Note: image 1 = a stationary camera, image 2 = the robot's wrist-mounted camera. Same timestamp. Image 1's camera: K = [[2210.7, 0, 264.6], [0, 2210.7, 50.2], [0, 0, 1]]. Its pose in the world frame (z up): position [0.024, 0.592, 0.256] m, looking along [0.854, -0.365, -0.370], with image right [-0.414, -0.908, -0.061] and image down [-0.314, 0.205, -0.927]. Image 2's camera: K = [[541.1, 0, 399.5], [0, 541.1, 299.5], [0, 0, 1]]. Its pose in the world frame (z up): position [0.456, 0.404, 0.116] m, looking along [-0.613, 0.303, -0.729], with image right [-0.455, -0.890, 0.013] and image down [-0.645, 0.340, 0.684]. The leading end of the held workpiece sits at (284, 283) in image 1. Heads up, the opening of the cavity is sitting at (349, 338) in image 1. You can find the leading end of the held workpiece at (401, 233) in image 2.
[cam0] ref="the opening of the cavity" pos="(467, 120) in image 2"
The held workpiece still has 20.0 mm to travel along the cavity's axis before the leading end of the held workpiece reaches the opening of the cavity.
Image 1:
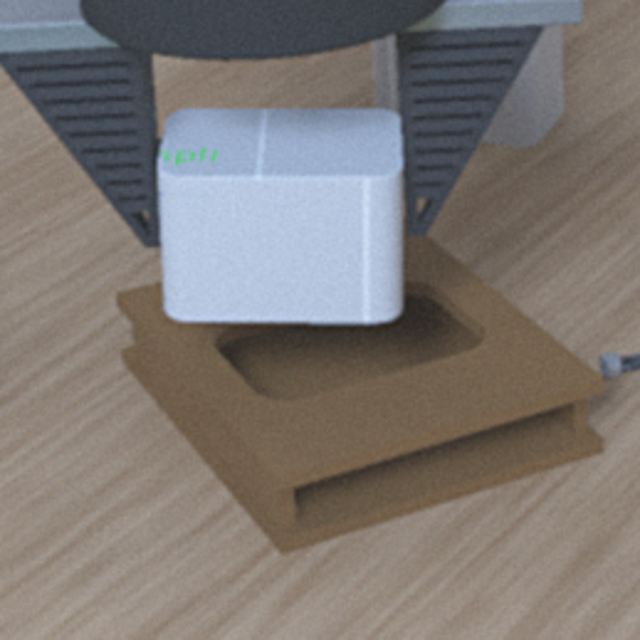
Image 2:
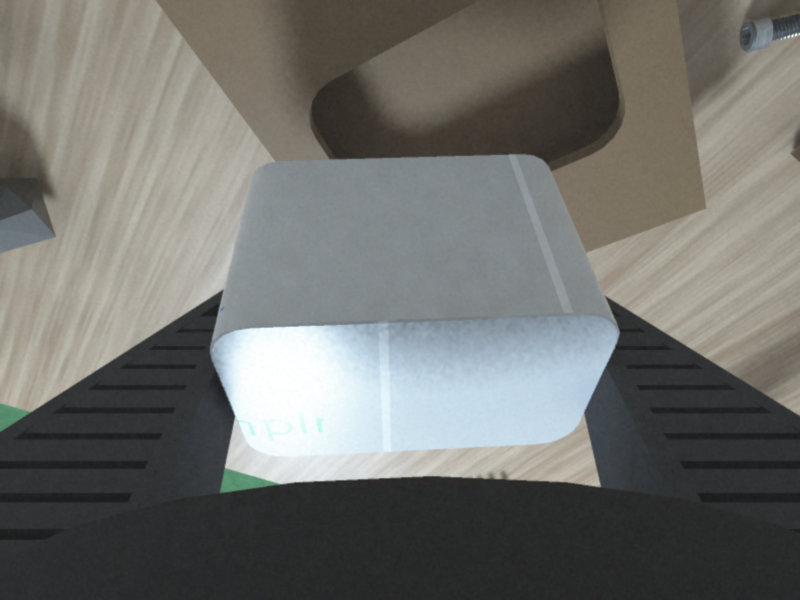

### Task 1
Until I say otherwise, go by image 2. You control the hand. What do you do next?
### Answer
Swing the held workpiece's back end 4° towards the camera, pivoting on its leading end. Turn it 27° counterclockwise, as seen from its back end. Shift the held workpiece 14 mm right and 9 mm towards the camera. Then guide it straight in.
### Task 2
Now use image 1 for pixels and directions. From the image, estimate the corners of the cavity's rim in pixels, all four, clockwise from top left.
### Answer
(202, 334), (420, 274), (500, 341), (270, 408)
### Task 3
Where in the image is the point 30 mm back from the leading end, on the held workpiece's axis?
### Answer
(281, 157)
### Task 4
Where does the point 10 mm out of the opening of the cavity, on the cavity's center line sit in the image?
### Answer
(347, 297)
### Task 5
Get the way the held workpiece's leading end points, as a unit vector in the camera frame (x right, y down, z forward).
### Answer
[0.02, 0.90, 0.43]
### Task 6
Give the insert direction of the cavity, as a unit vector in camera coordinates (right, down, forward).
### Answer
[0.06, 0.93, 0.37]
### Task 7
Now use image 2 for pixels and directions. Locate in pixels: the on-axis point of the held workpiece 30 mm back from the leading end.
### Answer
(413, 372)
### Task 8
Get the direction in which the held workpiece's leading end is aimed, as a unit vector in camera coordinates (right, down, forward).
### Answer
[-0.05, -0.73, 0.68]
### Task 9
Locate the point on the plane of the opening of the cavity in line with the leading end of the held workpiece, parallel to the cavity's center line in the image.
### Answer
(400, 174)
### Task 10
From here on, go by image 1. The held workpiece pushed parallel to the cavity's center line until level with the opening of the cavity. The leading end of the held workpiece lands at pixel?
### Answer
(289, 366)
